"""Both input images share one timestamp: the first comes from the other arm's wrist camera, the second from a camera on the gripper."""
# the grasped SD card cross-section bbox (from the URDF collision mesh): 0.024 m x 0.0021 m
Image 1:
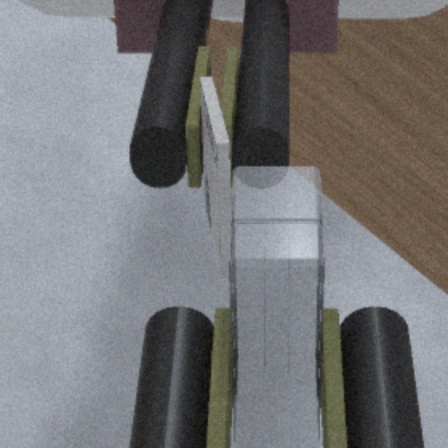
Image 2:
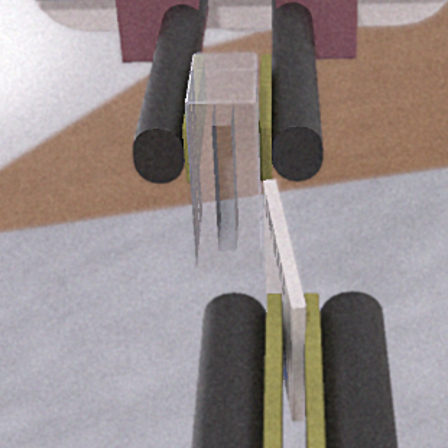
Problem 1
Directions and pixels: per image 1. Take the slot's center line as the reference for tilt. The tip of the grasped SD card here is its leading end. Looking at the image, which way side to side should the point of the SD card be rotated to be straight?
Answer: Left
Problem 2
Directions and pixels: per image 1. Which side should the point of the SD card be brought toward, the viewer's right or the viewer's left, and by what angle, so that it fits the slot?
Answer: The viewer's left, 7°
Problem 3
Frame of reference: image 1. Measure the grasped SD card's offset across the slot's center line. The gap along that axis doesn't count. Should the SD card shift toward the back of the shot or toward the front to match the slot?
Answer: Toward the front
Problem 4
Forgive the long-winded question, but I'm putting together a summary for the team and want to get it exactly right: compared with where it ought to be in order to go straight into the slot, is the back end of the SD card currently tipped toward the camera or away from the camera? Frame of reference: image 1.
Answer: Away
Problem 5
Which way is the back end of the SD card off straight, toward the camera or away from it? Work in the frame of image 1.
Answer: Away from the camera, by 8°.
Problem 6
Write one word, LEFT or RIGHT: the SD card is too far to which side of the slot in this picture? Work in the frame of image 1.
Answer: LEFT
